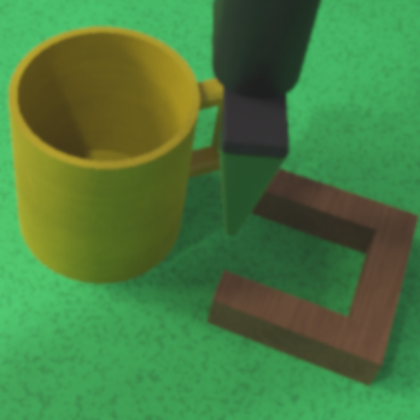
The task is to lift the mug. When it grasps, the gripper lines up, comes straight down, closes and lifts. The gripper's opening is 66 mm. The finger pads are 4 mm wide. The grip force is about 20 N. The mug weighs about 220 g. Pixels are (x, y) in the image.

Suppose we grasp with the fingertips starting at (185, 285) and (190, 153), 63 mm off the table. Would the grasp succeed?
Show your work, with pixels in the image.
Way in: a finger hits the mug at (192, 111).
Answer: No
